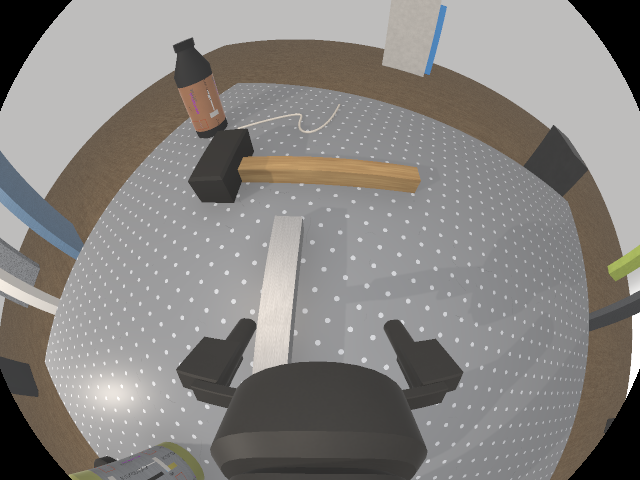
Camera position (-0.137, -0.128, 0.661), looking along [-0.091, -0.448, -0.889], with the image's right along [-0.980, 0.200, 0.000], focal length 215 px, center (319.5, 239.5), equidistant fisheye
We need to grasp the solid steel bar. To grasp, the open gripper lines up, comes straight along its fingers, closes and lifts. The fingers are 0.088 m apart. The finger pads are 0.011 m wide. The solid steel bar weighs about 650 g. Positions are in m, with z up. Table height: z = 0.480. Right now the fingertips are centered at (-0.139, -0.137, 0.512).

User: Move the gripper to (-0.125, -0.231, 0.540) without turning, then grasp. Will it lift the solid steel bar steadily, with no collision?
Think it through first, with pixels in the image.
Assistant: Open fingertips: (222, 198) and (336, 196)
Their height above the table: 0.060 m
Way in: clear.
Between the pads: nothing. They close 0.058 m to the side of it.
Answer: No

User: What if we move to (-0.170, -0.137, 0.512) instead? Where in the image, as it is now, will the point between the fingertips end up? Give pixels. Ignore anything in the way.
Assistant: (364, 318)

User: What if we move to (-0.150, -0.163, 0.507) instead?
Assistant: (327, 291)

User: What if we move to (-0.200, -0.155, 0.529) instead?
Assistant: (404, 277)
